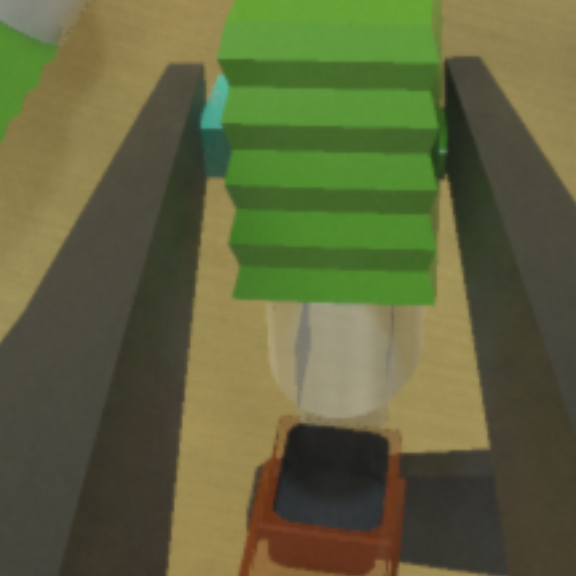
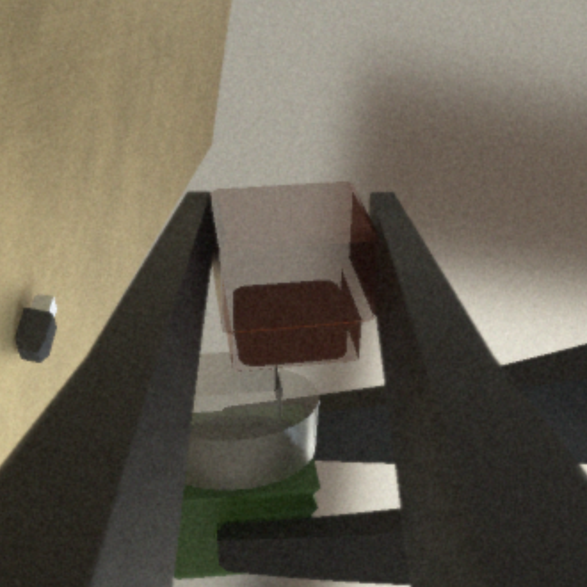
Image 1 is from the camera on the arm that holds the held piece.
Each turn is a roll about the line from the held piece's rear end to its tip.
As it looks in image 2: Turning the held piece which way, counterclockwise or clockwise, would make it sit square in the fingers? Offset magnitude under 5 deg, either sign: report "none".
clockwise
